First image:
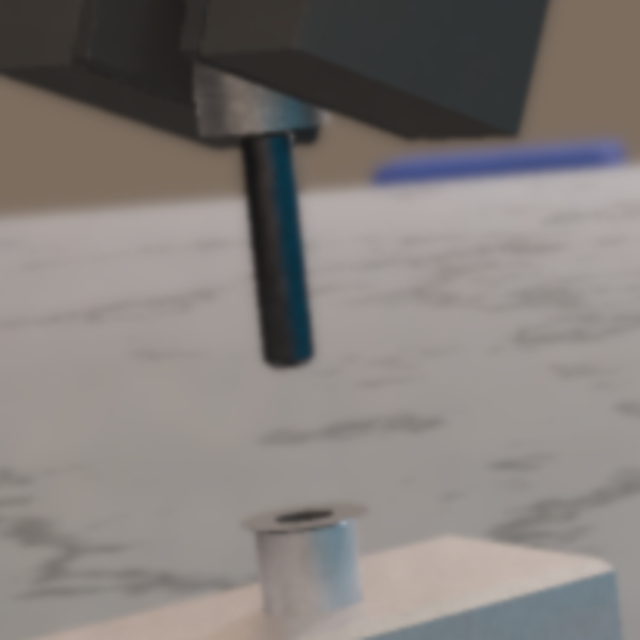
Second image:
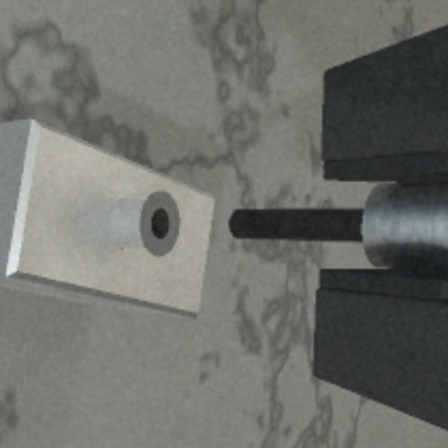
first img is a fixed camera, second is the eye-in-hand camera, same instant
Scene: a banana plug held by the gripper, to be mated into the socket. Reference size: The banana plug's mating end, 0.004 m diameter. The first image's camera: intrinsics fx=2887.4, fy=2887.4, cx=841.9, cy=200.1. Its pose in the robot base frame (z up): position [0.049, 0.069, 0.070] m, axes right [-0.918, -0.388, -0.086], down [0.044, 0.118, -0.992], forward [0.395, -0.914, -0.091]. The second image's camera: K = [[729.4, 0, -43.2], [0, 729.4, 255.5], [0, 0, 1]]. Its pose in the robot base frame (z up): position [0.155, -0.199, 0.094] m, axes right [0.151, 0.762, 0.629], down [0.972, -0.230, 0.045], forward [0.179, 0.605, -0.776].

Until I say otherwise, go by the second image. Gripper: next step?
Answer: It's lined up and straight, so slide it straight in.
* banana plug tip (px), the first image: (290, 366)
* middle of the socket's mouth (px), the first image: (304, 517)
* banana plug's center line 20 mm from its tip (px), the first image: (261, 102)
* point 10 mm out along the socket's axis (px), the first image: (290, 386)
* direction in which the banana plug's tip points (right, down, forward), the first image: [0.09, 0.99, 0.09]
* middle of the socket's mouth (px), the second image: (160, 223)
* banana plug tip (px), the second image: (233, 223)
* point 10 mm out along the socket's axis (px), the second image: (223, 224)
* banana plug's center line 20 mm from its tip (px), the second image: (399, 225)
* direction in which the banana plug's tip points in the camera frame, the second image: [-0.63, -0.05, 0.78]
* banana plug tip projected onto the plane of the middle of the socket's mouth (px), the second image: (159, 222)
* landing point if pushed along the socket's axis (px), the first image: (305, 516)
